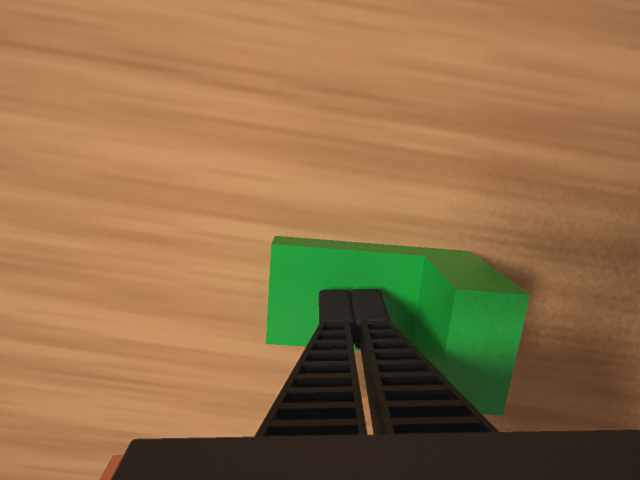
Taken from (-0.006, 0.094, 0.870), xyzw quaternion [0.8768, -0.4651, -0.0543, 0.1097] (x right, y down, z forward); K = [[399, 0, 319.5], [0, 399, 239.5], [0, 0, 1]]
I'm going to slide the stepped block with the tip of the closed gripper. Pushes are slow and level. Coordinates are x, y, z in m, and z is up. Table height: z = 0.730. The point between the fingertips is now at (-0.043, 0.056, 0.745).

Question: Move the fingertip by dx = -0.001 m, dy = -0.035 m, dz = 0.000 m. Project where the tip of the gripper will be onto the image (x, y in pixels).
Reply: (430, 357)

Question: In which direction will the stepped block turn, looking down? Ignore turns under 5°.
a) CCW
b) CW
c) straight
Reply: a
